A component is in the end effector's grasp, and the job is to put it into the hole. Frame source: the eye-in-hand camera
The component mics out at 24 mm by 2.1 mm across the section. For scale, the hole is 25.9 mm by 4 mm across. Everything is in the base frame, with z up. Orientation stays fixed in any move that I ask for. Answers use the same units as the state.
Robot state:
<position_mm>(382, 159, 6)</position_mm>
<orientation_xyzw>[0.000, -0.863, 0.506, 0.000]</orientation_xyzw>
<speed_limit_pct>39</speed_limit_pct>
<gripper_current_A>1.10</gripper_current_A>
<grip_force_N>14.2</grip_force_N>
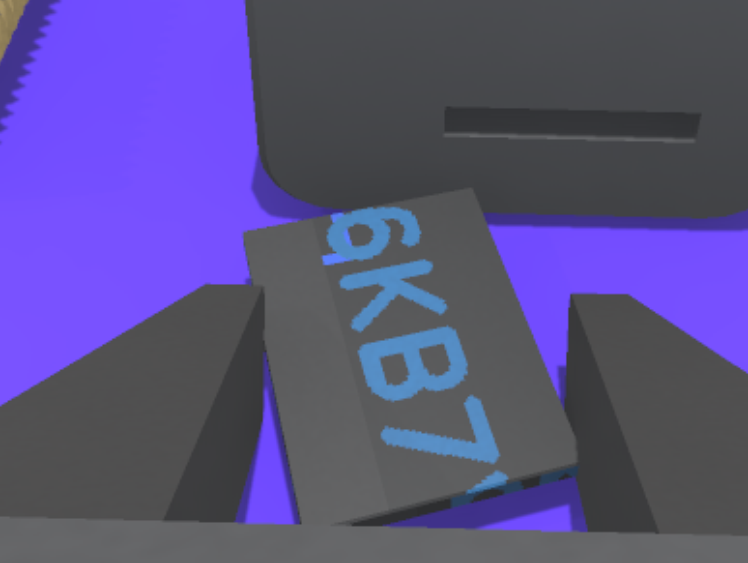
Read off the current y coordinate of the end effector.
159 mm
